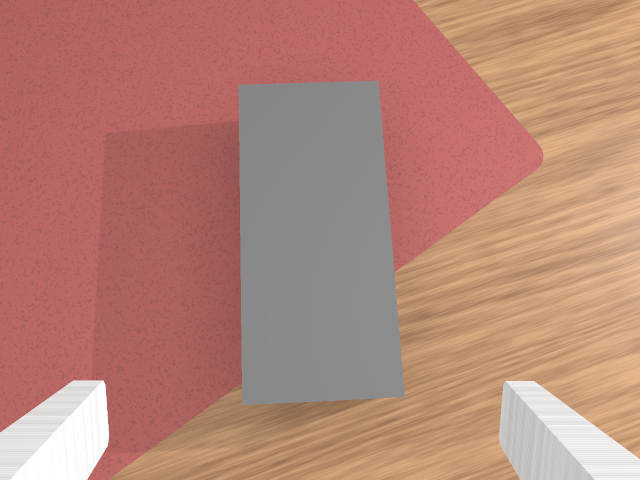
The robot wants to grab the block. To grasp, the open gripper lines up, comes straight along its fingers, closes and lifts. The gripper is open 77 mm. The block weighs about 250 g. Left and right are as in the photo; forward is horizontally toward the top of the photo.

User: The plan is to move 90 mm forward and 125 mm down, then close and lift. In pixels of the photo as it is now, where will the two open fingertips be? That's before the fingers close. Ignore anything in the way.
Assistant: (225, 189) and (389, 191)

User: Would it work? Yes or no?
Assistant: Yes
